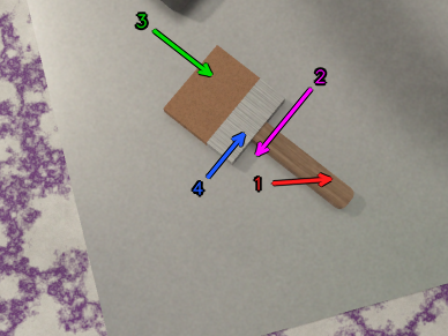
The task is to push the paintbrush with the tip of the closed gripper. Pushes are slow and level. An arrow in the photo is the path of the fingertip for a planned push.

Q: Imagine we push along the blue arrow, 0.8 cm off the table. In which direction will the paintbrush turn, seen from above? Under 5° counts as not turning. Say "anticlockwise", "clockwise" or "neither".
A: neither

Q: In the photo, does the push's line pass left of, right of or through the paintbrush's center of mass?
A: Through it

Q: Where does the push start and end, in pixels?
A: From [208, 176] to [242, 134]
